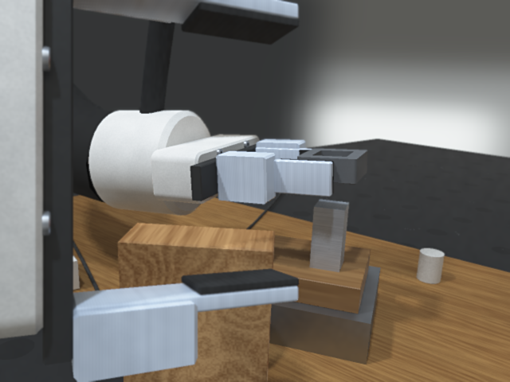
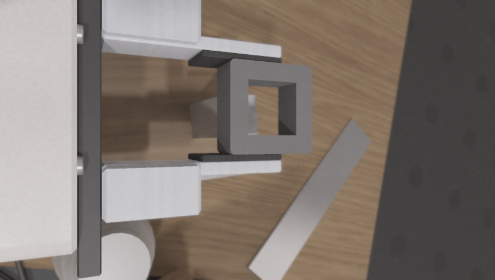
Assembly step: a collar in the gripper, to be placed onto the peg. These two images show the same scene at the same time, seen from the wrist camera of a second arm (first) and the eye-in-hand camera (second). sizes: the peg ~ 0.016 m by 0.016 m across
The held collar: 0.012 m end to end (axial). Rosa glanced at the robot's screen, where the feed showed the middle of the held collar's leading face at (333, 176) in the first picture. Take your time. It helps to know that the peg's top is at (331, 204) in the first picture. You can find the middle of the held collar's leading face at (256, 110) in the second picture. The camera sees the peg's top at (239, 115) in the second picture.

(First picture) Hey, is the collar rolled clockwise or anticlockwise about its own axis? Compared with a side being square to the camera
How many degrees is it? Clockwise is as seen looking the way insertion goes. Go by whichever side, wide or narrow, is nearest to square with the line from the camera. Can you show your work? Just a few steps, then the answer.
Across its leading end, its midline runs from (305, 175) to (361, 178)
Square to the camera, that would run from (304, 176) to (362, 176)
So it's rolled about 14° clockwise
Answer: clockwise, 14 degrees
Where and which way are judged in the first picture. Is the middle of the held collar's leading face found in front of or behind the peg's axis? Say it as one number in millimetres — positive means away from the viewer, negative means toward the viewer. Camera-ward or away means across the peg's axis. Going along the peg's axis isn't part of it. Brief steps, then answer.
The first picture: leading end at (333, 176), peg at (331, 204)
The second picture: leading end at (256, 110), peg at (239, 115)
Let g be the gap along the axis, d the offset away from the first picture's camera, and s the offset to the right in the first picture
s ≈ -0.5 mm
In the first picture it looks 14.7 mm out along the axis: 0.96 g + 0.27 d = 14.7
In the second picture it looks -0.8 mm across the axis (down is positive): -1.0 d - 0.07 s = -0.8
Solving: g = 15.1 mm, d = 0.8 mm
Answer: 0.8
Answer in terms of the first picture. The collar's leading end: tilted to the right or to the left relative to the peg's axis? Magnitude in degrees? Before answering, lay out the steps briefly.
Leading end at (333, 176)
10 mm back along its center line: (333, 157)
If it were straight, that would be at (334, 157)
The difference has a component of 1.3 px to the left
At about 1.96 px/mm, that's 1.3 / 1.96 = 0.7 mm
Its rear end leans asin(0.7 / 10) = 4° that way, so its leading end points to the right
Answer: right, 4 degrees
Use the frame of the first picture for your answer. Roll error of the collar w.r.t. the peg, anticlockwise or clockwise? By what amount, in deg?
clockwise, 5 degrees
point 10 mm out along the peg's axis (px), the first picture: (333, 186)
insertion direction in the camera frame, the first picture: [-0.04, 0.97, 0.25]
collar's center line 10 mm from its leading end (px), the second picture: (269, 108)
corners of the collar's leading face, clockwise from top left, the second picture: (216, 65), (292, 72), (292, 152), (216, 153)
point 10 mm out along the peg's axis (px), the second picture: (251, 114)
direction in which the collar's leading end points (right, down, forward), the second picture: [-0.41, 0.00, 0.91]
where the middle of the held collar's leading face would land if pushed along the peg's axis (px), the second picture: (237, 113)
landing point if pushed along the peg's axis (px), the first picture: (330, 204)
